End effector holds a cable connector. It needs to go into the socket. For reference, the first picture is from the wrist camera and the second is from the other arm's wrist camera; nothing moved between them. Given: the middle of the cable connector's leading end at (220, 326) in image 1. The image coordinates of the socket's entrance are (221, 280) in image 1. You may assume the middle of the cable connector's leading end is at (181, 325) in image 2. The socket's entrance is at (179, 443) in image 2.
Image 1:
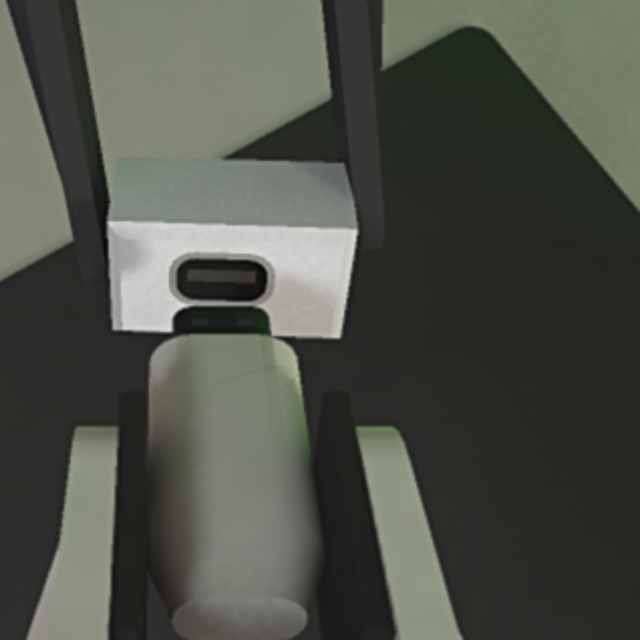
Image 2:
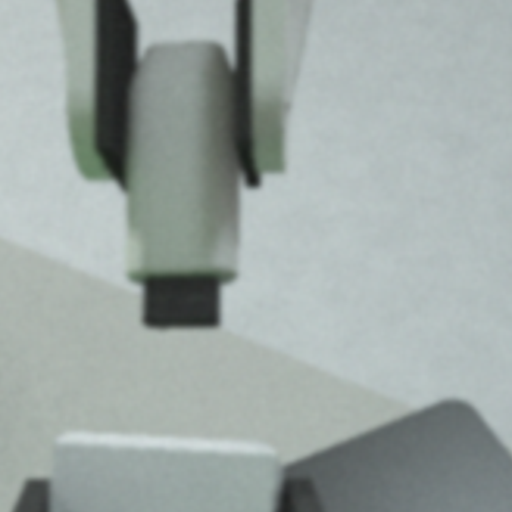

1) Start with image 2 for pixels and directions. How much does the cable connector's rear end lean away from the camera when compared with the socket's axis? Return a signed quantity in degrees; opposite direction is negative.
-2
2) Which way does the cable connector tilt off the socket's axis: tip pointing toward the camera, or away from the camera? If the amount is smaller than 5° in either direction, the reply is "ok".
ok
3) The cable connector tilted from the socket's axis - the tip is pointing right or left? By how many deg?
Right, 4°
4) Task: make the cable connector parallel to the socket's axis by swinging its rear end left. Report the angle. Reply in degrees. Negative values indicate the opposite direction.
-4
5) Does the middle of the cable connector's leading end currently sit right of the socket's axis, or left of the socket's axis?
Left
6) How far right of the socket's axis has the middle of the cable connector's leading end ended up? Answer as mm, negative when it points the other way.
-0.9
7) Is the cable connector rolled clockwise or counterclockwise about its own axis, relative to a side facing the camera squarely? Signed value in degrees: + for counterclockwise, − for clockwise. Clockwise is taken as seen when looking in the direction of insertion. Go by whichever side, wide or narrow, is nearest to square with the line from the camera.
-9
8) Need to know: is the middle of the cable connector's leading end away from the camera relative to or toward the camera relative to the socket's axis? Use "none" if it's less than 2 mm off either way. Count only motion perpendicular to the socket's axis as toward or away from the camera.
Toward
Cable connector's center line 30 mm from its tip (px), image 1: (234, 544)
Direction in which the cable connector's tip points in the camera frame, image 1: [0.00, -0.65, 0.76]
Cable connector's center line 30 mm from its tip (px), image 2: (184, 109)
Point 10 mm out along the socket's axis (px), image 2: (184, 374)
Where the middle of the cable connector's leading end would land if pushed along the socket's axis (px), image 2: (173, 437)
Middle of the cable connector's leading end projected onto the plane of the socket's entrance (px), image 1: (222, 239)
